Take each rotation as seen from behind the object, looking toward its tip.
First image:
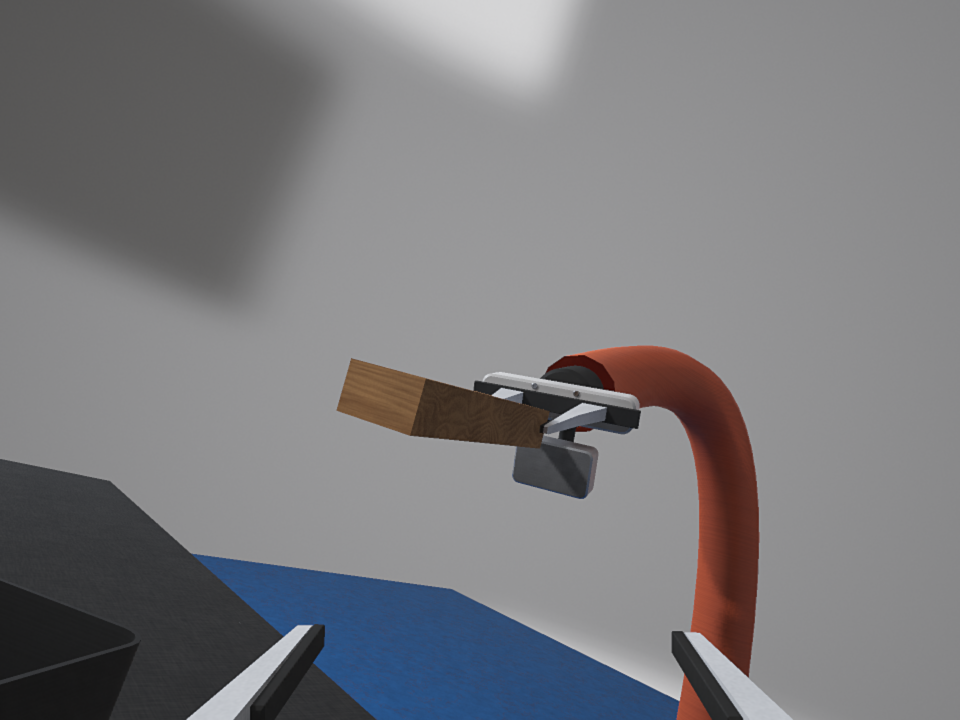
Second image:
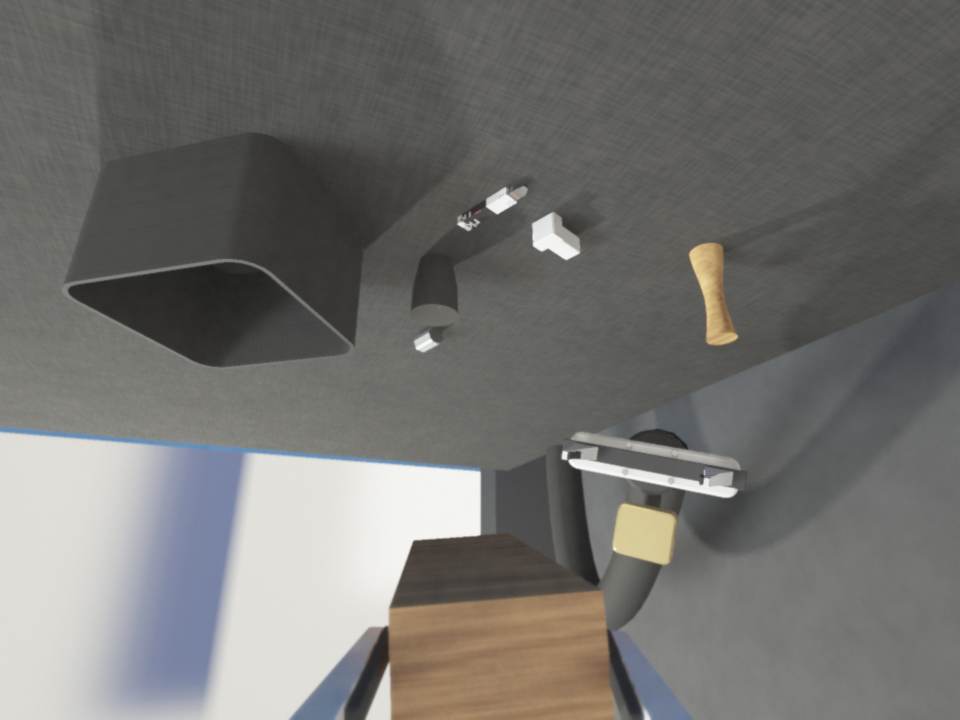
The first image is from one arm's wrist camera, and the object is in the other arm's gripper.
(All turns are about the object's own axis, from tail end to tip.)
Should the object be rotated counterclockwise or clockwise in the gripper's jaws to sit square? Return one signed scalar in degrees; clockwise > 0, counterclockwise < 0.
4
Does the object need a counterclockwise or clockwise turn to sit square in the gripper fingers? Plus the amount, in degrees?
4° clockwise
